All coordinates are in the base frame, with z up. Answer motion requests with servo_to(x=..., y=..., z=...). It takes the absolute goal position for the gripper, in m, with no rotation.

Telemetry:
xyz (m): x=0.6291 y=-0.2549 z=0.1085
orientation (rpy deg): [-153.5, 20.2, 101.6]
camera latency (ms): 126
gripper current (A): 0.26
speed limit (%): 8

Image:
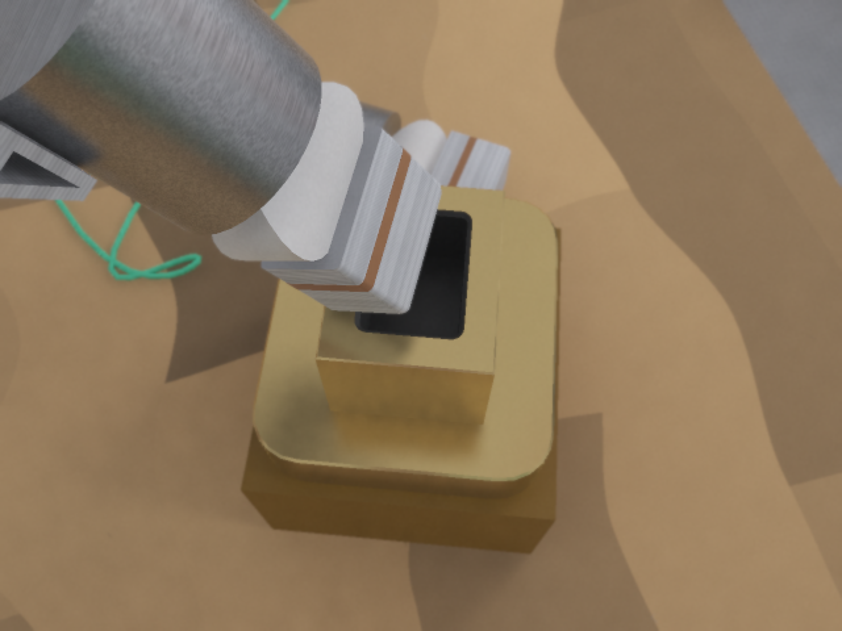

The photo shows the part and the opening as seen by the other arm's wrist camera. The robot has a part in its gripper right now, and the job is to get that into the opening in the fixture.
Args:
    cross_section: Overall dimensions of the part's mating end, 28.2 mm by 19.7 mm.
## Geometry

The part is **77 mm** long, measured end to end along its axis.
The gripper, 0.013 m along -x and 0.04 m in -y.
servo_to(x=0.6161, y=-0.2949, z=0.1085)
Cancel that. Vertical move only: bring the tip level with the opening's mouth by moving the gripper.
servo_to(x=0.6291, y=-0.2549, z=0.1013)
